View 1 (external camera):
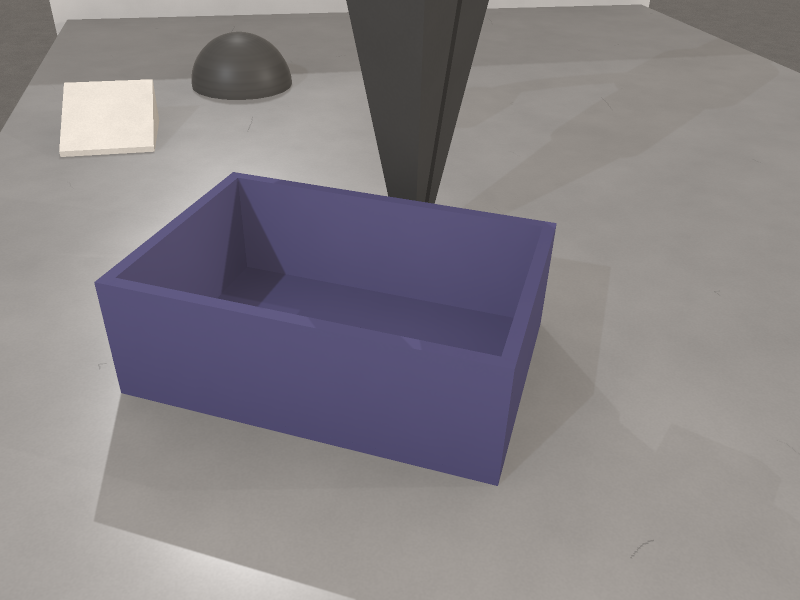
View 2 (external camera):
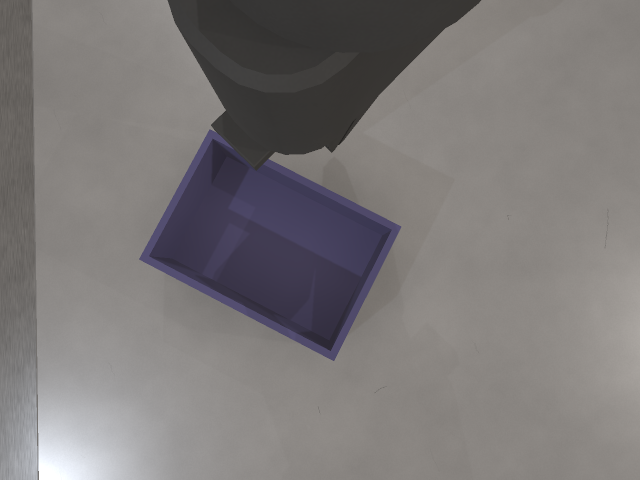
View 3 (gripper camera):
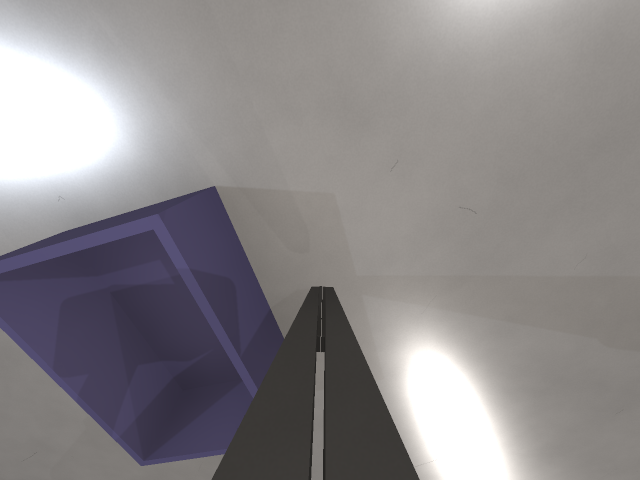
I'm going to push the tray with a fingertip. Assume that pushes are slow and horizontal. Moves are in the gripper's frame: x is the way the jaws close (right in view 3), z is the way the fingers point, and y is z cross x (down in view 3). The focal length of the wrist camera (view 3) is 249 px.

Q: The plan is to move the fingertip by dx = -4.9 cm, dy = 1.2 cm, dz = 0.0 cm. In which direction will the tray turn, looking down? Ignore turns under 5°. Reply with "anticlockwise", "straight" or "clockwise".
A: straight

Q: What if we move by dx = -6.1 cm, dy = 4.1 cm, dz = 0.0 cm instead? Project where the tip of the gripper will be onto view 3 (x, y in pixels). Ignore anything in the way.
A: (209, 352)
